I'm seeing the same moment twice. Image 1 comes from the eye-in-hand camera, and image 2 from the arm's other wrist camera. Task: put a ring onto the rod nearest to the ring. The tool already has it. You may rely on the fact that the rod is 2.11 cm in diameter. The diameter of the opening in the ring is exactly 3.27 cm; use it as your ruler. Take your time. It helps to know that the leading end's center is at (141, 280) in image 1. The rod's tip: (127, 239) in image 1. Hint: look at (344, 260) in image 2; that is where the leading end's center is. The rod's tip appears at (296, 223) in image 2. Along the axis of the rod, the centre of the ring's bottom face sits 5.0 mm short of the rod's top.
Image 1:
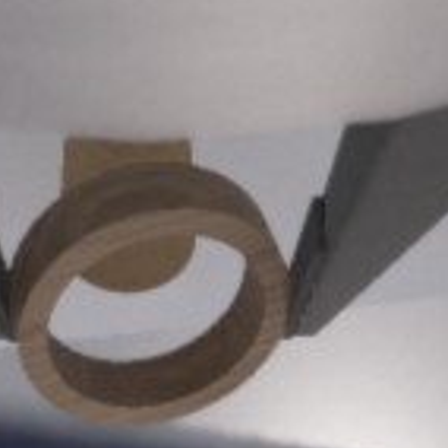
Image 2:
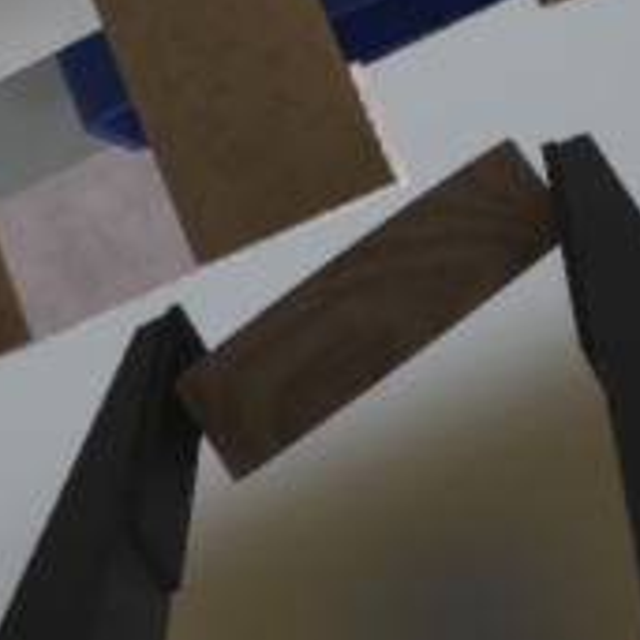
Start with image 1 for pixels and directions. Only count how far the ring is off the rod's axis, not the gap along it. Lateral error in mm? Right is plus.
2.2 mm
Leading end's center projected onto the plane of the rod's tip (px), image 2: (324, 212)
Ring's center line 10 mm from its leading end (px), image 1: (156, 325)
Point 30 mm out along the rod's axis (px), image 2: (421, 527)
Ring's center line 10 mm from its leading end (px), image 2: (404, 347)
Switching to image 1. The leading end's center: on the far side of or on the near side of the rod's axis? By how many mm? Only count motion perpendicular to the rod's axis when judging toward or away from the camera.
Far side, 3.5 mm
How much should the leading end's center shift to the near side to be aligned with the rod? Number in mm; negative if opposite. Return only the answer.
3.5
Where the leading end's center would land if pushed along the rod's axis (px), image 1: (141, 258)
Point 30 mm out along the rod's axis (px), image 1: (125, 383)
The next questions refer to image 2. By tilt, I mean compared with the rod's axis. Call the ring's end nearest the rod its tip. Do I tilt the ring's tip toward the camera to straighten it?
Yes.
